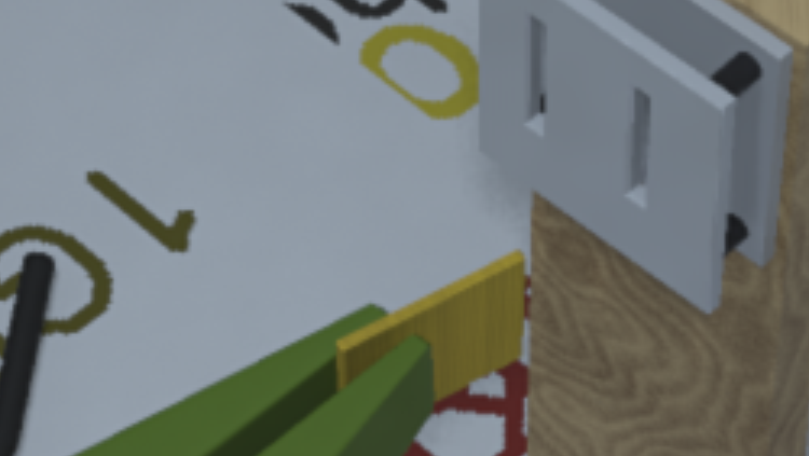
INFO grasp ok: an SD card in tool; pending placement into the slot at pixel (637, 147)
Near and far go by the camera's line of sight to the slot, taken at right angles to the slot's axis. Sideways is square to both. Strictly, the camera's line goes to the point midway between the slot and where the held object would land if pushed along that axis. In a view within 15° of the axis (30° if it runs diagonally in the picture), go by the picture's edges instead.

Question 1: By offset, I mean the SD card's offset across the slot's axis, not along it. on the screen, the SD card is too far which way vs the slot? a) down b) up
a

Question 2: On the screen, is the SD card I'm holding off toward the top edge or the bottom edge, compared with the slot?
bottom

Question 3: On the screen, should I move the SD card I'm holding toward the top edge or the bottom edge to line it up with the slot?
top

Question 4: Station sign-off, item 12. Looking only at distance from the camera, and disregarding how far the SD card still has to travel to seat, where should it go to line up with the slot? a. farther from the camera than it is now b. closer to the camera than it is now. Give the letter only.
b

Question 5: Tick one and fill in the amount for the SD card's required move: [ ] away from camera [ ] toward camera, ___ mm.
Toward camera, 18 mm

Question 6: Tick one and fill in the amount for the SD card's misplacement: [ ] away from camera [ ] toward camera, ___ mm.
Away from camera, 18 mm

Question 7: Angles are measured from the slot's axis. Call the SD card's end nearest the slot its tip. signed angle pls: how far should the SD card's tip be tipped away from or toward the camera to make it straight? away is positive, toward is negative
+6°

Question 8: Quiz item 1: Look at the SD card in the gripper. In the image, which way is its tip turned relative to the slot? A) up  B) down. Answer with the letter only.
B

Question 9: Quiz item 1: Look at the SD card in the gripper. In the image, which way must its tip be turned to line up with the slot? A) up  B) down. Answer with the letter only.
A

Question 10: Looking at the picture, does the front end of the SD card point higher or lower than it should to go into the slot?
lower
